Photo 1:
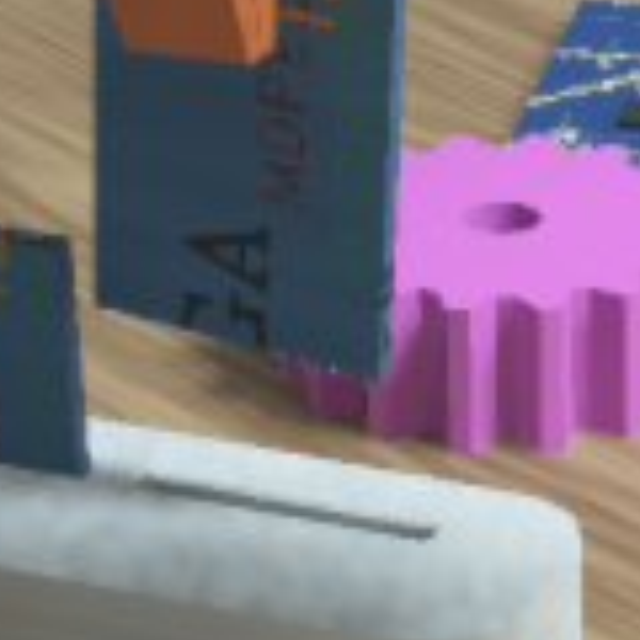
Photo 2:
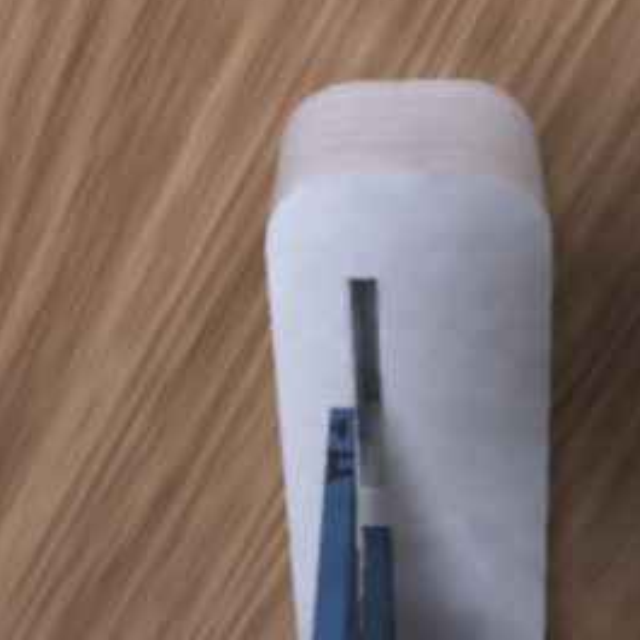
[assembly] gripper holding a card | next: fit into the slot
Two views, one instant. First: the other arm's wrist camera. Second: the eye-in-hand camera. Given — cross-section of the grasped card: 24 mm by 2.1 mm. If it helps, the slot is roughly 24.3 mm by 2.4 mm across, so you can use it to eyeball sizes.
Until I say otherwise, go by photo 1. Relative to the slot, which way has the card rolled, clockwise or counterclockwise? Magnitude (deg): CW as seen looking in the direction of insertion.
Clockwise, 1°
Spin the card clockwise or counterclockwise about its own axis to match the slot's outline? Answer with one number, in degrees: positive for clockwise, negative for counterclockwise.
-1
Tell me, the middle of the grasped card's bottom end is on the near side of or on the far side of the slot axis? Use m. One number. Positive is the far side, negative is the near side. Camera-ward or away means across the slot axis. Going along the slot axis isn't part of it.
0.0034
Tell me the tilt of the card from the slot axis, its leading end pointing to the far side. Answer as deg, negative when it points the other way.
3
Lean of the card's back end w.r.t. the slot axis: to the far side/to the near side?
Near side
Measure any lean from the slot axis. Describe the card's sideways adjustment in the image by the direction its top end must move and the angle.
Left, 4°
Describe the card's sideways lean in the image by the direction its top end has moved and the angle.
Right, 4°
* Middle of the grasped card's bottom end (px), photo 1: [240, 339]
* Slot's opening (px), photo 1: [286, 505]
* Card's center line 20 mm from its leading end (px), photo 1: [245, 95]
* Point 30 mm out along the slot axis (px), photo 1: [266, 139]
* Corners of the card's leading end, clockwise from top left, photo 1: [93, 307], [106, 297], [390, 372], [378, 383]
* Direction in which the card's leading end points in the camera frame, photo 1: [-0.11, 0.83, 0.55]
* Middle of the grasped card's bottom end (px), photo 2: [345, 523]
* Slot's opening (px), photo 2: [368, 390]
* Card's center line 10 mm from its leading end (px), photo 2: [340, 607]
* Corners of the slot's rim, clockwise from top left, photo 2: [349, 281], [376, 281], [385, 489], [360, 490]
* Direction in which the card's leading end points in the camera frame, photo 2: [-0.01, -0.38, 0.93]
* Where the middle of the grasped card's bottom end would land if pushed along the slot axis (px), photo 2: [351, 424]
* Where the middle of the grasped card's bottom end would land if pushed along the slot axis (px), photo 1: [249, 487]
